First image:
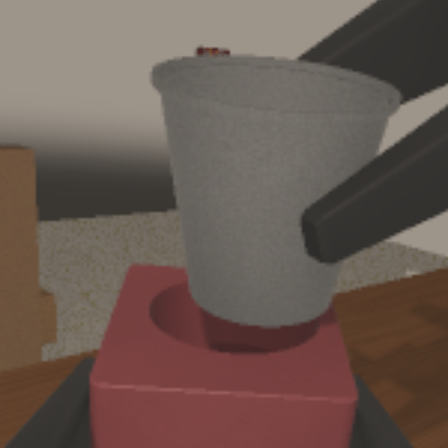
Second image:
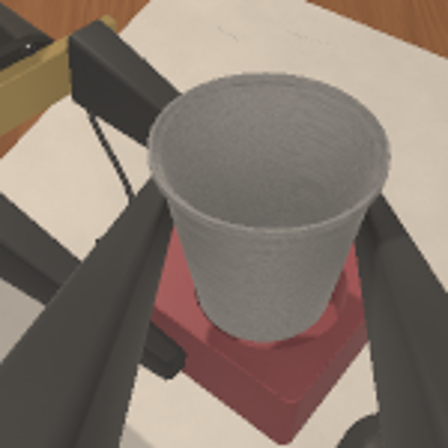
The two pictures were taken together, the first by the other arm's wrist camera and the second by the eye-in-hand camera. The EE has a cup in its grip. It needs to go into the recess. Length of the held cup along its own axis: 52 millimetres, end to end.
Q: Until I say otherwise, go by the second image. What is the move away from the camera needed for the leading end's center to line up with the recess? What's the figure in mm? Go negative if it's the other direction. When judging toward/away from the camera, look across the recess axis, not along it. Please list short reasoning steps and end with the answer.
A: The second image: leading end at (264, 285), recess at (271, 280)
The first image: leading end at (261, 290), recess at (235, 312)
Let g be the gap along the axis, d the offset away from the second image's camera, and s the offset to the right in the second image
s ≈ -1.8 mm
In the second image it looks -1.5 mm out along the axis: 0.58 g + 0.82 d + 0.01 s = -1.5
In the first image it looks 6.1 mm out along the axis: 0.9 g - 0.24 d + 0.36 s = 6.1
Solving: g = 5.9 mm, d = -6.0 mm
Answer: +6.0
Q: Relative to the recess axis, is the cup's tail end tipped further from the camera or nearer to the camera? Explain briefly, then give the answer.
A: Leading end at (264, 285)
50 mm back along its center line: (270, 148)
If it were straight, that would be at (278, 157)
The difference has a component of 8.1 px further from the camera
At about 3.11 px/mm, that's 8.1 / 3.11 = 2.6 mm
Its tail end leans asin(2.6 / 50) = 3° that way, so its leading end points nearer to the camera
Answer: Further
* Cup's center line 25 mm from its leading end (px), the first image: (268, 197)
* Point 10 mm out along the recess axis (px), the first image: (238, 276)
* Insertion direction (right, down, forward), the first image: [-0.12, 0.87, 0.48]
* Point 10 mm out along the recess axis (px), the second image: (274, 259)
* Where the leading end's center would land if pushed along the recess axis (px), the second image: (263, 297)
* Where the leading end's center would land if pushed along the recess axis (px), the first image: (258, 311)
